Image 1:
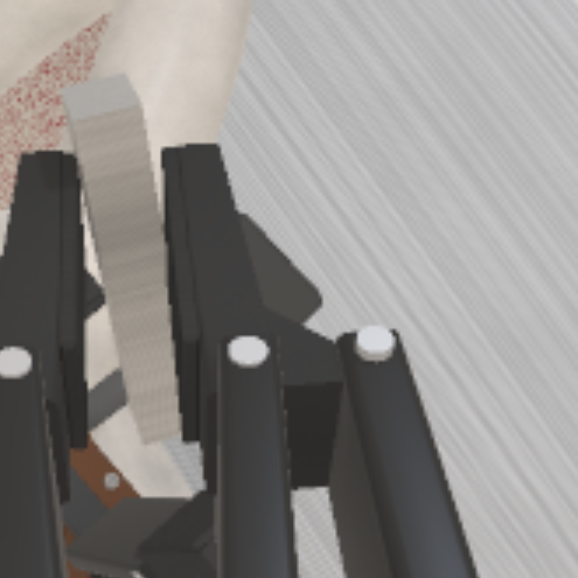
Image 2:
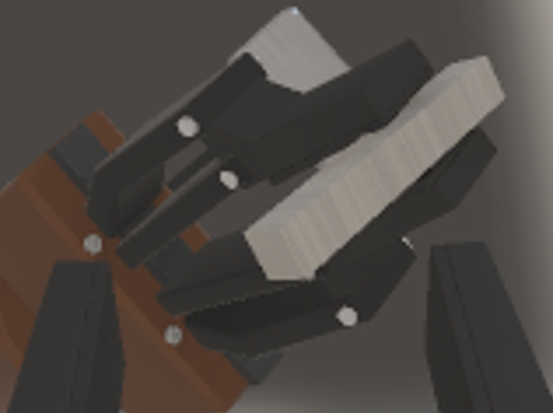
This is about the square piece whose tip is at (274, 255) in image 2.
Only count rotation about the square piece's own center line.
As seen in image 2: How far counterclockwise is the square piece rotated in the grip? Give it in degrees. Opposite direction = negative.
-11

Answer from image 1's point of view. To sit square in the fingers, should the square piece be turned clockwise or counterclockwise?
clockwise
